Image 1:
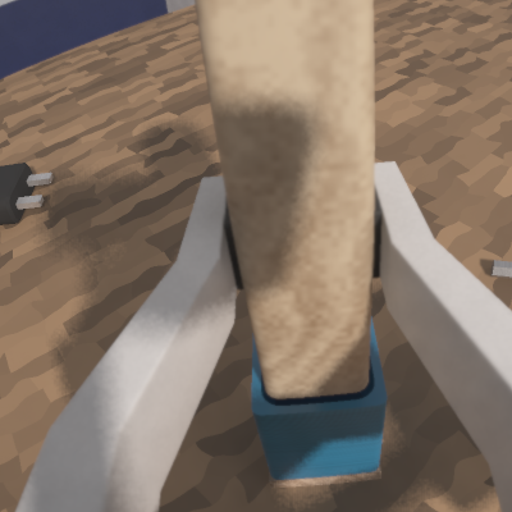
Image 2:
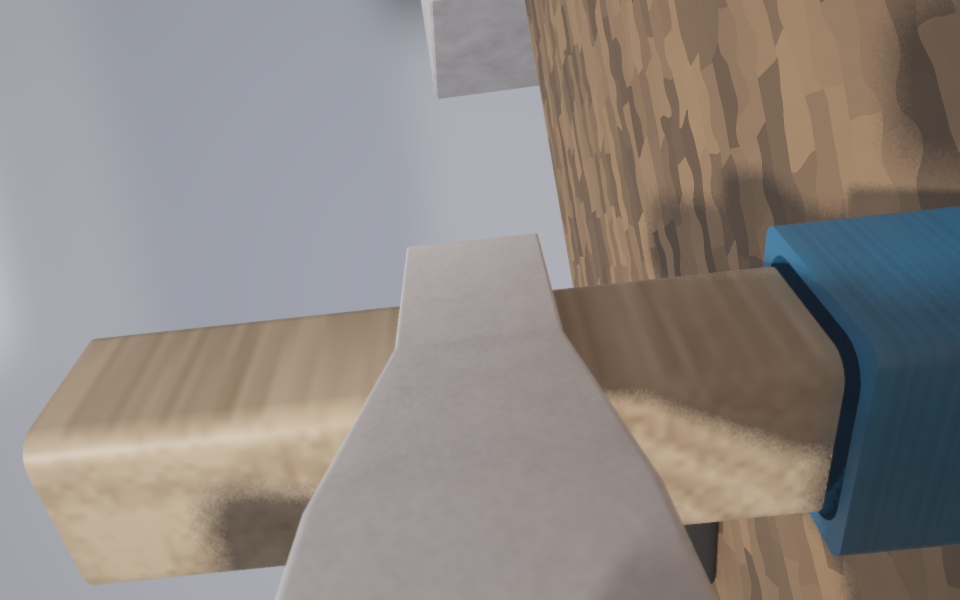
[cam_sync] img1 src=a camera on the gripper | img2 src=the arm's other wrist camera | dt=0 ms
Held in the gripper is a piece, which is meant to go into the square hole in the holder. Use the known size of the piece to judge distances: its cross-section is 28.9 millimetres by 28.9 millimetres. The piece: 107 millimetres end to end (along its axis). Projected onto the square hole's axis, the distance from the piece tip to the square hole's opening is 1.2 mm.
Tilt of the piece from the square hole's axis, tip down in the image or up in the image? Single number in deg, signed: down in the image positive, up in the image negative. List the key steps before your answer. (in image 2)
Tip at [791, 384]
50 mm back along its center line: [464, 419]
If it were straight, that would be at [464, 419]
The difference has a component of 0.0 px up in the image
At about 6.62 px/mm, that's 0.0 / 6.62 = 0.0 mm
Its back end leans asin(0.0 / 50) = 0° that way
Answer: 0

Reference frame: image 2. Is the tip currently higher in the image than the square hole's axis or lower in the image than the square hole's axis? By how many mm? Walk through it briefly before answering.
Tip at [791, 384], square hole at [800, 383]
Gap along the axis ≈ 1.2 mm
Pushed straight in, it lands at [800, 384]
Its miss has a component of 0.5 px down in the image
Scale that way ≈ 6.69 px/mm
Offset = 0.5 / 6.69 = 0.1 mm
Answer: Lower, 0.1 mm
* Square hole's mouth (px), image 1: [315, 358]
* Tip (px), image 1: [314, 355]
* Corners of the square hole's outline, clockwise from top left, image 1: [261, 321], [362, 313], [377, 397], [261, 407]
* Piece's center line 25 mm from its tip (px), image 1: [309, 297]
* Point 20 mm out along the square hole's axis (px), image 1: [311, 313]
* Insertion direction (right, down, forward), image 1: [0.07, 0.85, 0.52]
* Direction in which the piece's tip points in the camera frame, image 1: [0.07, 0.85, 0.52]
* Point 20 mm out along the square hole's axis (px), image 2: [668, 397]
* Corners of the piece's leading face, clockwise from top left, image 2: [766, 256], [848, 363], [819, 524], [751, 400]
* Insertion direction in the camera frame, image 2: [0.99, -0.11, -0.01]
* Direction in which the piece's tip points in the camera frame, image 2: [0.99, -0.11, -0.01]
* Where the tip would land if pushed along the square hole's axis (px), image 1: [314, 357]

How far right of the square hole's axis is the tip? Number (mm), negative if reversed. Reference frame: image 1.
-0.3
